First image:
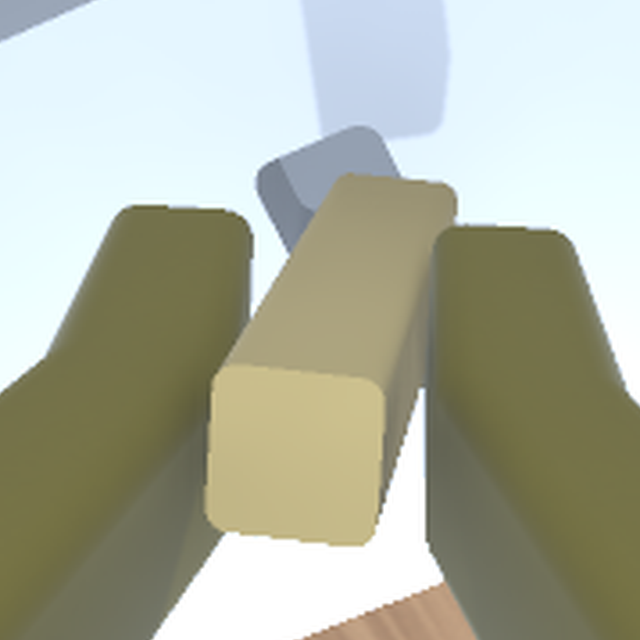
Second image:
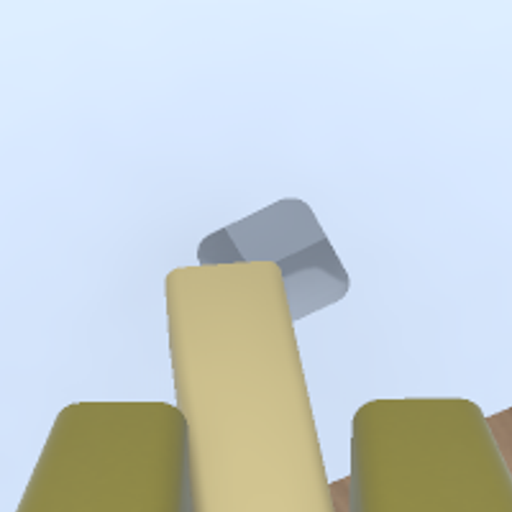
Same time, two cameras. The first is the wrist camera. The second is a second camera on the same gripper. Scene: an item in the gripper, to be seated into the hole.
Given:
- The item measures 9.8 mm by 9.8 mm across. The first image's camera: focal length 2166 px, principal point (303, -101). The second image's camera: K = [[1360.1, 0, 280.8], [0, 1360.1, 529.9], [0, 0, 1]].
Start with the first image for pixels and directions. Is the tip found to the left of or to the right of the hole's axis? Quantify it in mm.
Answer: 4.2 mm right
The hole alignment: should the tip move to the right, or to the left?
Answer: left
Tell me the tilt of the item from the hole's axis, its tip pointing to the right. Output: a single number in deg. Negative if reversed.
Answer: 7
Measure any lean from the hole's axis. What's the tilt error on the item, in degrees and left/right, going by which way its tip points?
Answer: 7° right
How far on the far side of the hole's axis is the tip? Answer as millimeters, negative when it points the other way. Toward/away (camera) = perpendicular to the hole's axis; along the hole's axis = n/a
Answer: 0.0
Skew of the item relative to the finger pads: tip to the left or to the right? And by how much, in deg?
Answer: 7 degrees right
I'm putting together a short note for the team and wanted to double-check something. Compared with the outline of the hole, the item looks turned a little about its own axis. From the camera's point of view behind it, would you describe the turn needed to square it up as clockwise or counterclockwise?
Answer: Counterclockwise
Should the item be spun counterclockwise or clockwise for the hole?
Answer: Counterclockwise
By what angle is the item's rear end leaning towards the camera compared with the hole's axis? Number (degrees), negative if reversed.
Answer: 10
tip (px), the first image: (391, 239)
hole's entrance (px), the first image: (338, 203)
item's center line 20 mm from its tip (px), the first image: (358, 314)
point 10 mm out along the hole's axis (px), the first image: (337, 257)
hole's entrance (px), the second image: (273, 268)
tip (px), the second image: (224, 310)
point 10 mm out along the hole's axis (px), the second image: (272, 325)
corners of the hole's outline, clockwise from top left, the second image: (188, 245), (300, 189), (357, 292), (249, 342)
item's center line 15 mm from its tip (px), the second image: (245, 432)
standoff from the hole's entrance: 6.9 mm
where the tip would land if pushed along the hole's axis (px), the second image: (227, 272)
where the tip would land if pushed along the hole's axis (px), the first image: (390, 202)
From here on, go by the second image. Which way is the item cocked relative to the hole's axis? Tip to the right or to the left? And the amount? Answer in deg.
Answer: 9 degrees left
